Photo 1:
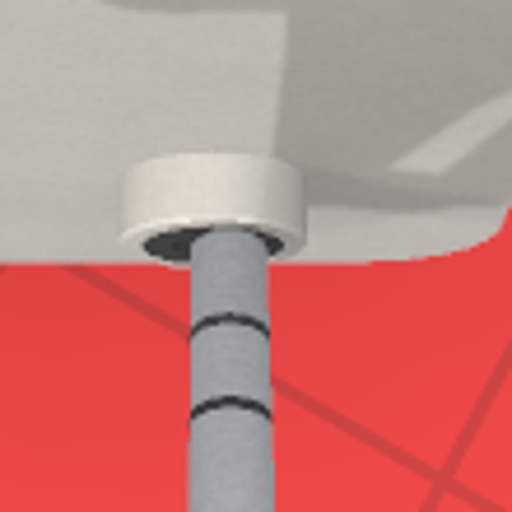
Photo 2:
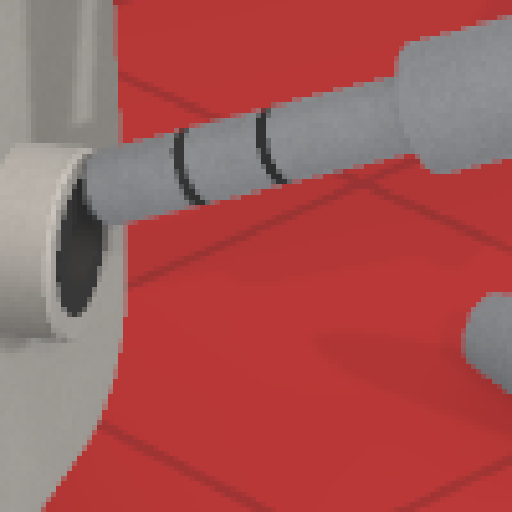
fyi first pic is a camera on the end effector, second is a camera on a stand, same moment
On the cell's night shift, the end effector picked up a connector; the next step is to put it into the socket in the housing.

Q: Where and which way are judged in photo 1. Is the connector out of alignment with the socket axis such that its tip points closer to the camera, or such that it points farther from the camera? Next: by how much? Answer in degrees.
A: 20° farther
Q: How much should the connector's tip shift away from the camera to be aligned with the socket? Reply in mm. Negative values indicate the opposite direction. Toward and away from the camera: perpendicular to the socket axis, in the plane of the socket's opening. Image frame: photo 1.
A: 4.4
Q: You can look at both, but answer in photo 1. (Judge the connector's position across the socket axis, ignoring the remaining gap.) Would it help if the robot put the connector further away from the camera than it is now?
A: Yes
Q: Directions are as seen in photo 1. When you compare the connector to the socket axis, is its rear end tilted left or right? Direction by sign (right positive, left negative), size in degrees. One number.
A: 0
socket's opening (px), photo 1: (212, 246)
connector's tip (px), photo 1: (228, 242)
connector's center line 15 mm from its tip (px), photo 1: (230, 401)
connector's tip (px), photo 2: (94, 191)
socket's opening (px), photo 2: (81, 245)
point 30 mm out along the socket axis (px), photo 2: (436, 284)
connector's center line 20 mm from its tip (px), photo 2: (313, 136)
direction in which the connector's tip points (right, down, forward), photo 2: [-0.82, 0.18, 0.55]
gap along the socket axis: 0.9 mm
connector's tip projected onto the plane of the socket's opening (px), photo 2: (83, 190)
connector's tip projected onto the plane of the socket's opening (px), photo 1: (228, 232)
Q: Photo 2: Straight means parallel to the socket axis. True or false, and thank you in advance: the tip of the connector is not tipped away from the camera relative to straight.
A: False
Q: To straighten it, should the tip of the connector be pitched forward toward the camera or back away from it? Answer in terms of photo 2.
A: The tip should be pitched forward toward the camera.
